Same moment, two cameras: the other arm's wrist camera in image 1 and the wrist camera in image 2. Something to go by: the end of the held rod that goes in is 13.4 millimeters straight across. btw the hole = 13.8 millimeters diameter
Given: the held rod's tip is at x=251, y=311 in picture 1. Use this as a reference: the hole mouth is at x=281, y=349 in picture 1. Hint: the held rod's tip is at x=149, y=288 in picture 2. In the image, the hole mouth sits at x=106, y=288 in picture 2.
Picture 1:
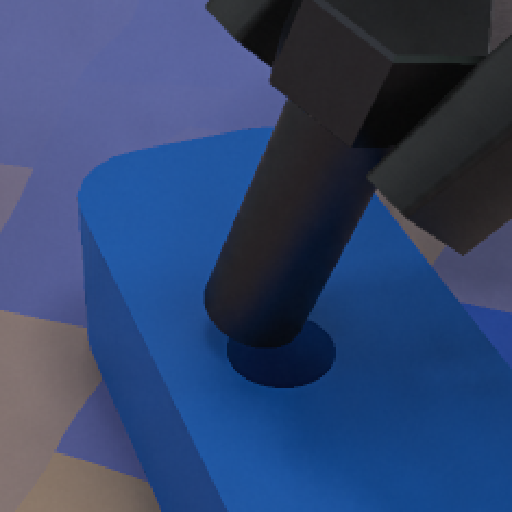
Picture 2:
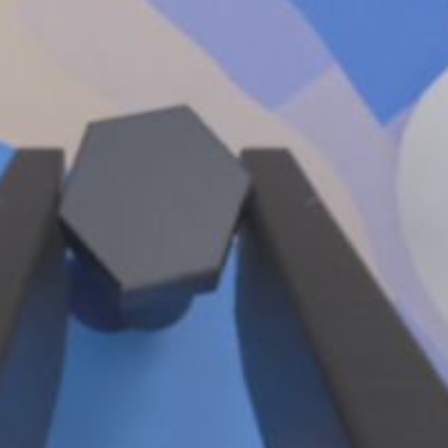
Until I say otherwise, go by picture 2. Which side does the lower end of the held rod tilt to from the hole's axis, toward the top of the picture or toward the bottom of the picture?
up

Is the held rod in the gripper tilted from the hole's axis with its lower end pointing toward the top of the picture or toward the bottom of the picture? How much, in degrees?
up, 8 deg

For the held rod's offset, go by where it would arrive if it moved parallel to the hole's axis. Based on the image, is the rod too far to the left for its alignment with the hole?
No

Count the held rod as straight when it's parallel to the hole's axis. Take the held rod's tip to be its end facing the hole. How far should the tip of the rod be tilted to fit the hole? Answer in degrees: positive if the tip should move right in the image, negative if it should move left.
-16°

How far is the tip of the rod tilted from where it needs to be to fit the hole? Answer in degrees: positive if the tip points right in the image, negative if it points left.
+16°

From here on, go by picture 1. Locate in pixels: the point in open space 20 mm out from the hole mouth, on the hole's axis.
x=288, y=224

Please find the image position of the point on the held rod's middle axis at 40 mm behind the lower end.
x=365, y=75

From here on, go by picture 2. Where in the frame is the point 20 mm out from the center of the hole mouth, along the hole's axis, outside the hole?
x=144, y=240

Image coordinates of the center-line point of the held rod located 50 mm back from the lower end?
x=154, y=196

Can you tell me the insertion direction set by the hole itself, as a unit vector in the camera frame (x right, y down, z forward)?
[-0.28, 0.33, 0.90]

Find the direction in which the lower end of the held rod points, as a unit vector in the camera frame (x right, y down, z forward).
[0.00, 0.22, 0.98]

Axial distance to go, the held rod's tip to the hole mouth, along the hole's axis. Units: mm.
2.2 mm

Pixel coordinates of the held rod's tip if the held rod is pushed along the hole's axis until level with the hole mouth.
x=145, y=292

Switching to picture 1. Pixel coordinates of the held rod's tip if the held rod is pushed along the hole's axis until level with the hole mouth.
x=251, y=324

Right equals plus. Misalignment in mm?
-3.9 mm

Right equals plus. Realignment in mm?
3.9 mm
